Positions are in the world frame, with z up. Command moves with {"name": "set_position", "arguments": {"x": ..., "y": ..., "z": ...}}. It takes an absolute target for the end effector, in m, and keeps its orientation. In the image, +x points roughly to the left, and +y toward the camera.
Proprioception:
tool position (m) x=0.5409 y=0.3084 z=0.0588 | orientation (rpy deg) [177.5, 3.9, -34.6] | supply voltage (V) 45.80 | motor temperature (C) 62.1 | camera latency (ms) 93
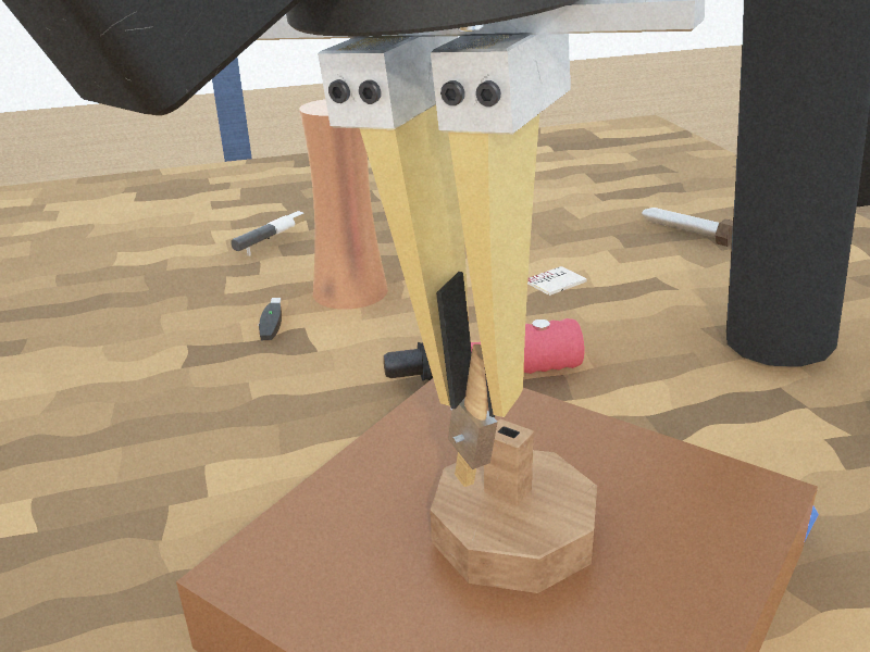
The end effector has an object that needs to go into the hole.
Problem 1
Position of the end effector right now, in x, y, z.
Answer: x=0.5409 y=0.3084 z=0.0588
